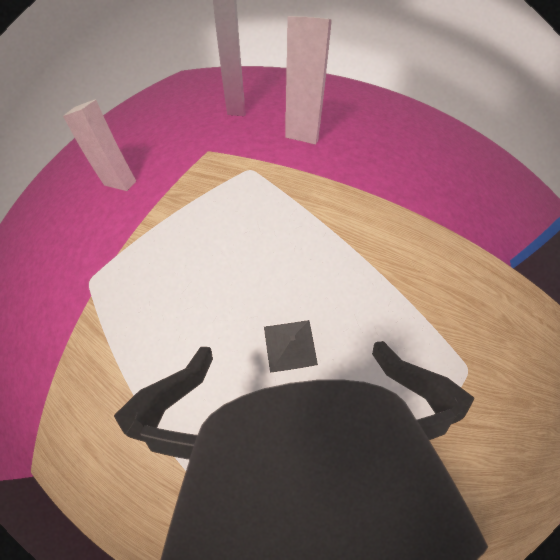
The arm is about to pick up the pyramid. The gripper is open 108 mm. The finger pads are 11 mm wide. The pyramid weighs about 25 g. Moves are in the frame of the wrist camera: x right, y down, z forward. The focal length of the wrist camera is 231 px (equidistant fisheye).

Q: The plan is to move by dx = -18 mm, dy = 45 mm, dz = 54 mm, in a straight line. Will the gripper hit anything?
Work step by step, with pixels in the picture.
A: Path of the gripper's tip: (294, 354) to (269, 381)
Height above the table: 65 mm to -3 mm
After 67 mm, a finger hits the table at (206, 382).
Answer: Yes.

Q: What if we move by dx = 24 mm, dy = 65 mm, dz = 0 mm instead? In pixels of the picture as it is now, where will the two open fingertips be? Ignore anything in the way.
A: (252, 434) and (390, 421)

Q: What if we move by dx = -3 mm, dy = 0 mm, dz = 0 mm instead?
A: (208, 353) and (369, 349)

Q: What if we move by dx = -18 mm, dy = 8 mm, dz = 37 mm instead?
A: (204, 347) and (334, 346)
